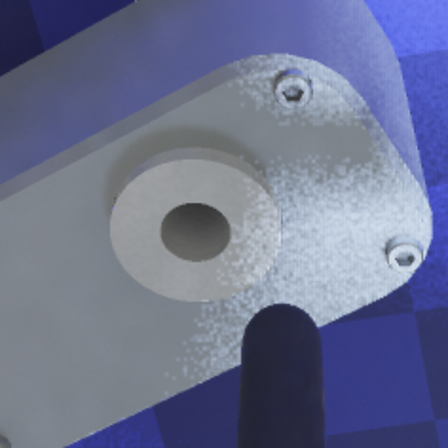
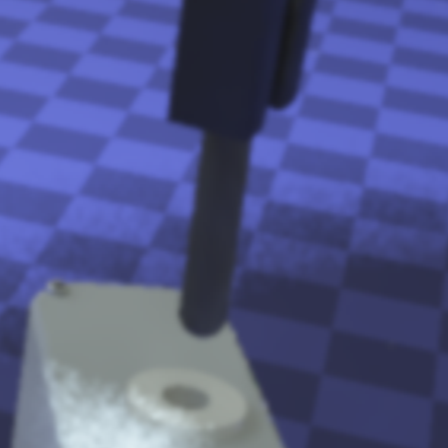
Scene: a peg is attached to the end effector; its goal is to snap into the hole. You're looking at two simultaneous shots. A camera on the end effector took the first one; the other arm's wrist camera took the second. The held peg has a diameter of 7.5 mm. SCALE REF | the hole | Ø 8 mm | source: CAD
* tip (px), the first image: (282, 316)
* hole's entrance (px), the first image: (195, 232)
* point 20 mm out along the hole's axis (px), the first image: (177, 372)
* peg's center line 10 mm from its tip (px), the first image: (281, 404)
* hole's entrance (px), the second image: (186, 397)
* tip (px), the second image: (200, 335)
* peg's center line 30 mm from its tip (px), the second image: (225, 150)
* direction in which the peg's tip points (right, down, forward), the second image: [-0.06, 0.93, 0.36]
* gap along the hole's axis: 16.5 mm
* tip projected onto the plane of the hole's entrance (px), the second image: (184, 429)
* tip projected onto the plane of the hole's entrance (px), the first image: (282, 208)
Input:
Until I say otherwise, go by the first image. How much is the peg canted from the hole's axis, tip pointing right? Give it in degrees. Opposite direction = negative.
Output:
-0.1
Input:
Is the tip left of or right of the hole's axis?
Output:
right
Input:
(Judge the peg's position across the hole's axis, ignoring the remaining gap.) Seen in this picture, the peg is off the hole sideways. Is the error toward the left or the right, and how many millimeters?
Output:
Toward the right, 9.5 mm
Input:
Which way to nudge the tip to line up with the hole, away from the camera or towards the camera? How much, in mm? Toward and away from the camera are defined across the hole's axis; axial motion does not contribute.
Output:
away, 4.0 mm
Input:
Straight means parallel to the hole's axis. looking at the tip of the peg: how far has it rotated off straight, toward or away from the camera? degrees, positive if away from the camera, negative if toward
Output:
-1.8°
